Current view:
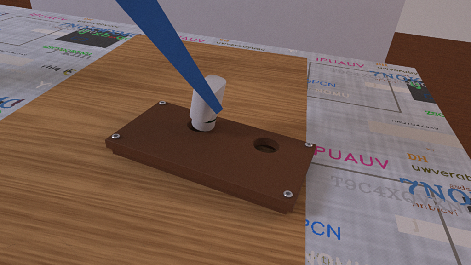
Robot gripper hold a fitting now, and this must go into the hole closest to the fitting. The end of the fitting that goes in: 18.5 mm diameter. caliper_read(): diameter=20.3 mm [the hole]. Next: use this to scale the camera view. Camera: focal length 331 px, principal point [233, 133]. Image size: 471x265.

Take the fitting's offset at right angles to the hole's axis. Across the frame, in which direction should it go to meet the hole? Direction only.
left

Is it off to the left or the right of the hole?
right

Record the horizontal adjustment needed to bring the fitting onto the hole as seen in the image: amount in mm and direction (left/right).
2.1 mm left

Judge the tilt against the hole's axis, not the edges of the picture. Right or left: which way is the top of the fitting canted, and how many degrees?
Right, 7.1 degrees

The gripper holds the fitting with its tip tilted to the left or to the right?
The tip is tilted to the left.

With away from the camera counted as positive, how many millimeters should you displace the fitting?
5.1 mm

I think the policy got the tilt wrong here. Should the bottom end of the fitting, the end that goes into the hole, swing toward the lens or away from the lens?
toward

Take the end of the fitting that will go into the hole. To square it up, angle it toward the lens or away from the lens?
Toward the lens
